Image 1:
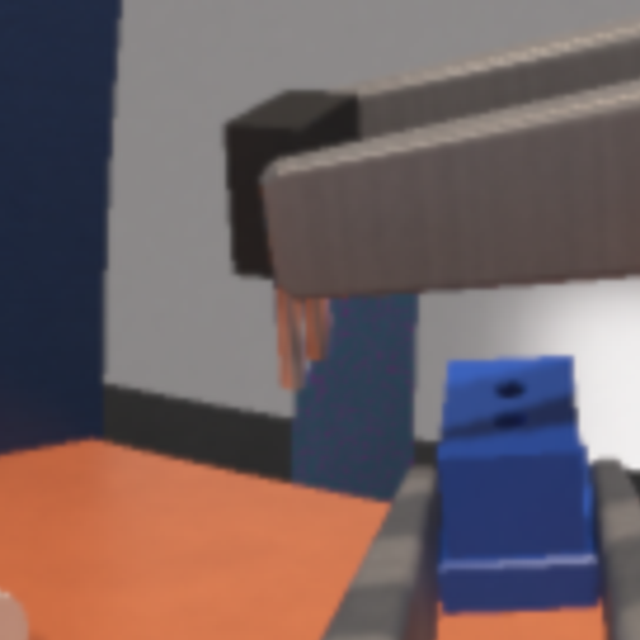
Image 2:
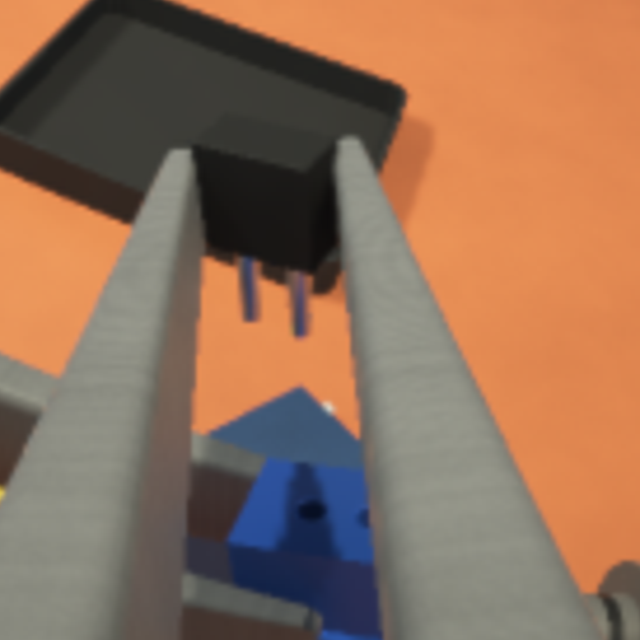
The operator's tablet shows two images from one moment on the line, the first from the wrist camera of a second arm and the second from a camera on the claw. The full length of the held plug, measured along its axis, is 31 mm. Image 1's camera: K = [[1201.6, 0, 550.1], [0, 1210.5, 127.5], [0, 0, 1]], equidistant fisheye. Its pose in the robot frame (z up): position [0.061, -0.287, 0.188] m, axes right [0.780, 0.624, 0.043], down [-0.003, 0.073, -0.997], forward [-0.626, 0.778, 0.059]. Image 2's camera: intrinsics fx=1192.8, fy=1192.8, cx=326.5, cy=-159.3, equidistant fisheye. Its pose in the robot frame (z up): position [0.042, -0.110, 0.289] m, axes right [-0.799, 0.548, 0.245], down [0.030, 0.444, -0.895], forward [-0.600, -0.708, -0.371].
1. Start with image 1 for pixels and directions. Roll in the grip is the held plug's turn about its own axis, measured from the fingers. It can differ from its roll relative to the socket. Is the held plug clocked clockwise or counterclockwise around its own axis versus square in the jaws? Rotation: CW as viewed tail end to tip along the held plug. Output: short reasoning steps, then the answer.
Across its tip, its midline runs from [295, 368] to [319, 371]
Square in the fingers, that would run from [294, 370] to [320, 368]
So it's rolled about 29° clockwise
Answer: Clockwise

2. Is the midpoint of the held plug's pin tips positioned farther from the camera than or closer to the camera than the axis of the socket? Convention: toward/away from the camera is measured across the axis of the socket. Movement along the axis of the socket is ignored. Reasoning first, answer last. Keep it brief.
Image 1: tip at [307, 369], socket at [509, 403]
Image 2: tip at [276, 324], socket at [341, 511]
Let g be the gap along the axis, d the offset away from image 1's camera, and s the offset to the right in image 1
s ≈ -24.3 mm
In image 1 it looks 5.4 mm out along the axis: 0.87 g + 0.49 d + 0.04 s = 5.4
In image 2 it looks -7.1 mm across the axis (right is positive): 0.99 d - 0.16 s = -7.1
Solving: g = 13.6 mm, d = -11.1 mm
Answer: Closer

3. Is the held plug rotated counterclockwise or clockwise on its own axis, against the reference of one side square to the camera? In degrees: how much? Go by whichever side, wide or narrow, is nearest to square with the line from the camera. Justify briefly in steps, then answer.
Across its tip, its midline runs from [295, 368] to [319, 371]
Square to the camera, that would run from [294, 370] to [320, 368]
So it's rolled about 23° clockwise
Answer: Clockwise, 23 deg

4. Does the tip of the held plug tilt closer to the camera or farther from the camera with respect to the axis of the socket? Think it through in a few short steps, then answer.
If it were straight, the held plug would be seen about 63° from end-on
It's seen about 65° from end-on
Its tail end leans 65 - 63 = 2° farther from the camera, so its tip points closer to the camera
Answer: Closer

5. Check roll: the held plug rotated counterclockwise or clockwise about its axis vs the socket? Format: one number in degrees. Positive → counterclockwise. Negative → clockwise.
-12

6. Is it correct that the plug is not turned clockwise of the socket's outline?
No

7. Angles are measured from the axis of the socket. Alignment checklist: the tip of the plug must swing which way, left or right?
right

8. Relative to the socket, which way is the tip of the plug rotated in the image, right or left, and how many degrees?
Left, 4 degrees
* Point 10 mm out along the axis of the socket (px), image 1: [504, 335]
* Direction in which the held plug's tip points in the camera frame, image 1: [-0.01, 0.97, 0.24]
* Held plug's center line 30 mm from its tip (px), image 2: [264, 146]
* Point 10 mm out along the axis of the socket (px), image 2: [336, 456]
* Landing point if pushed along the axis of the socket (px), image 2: [284, 398]
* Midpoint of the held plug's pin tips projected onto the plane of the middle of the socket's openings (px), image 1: [323, 469]

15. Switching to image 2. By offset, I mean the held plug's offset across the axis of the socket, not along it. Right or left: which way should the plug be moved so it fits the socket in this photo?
right

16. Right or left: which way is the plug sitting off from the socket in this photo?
left
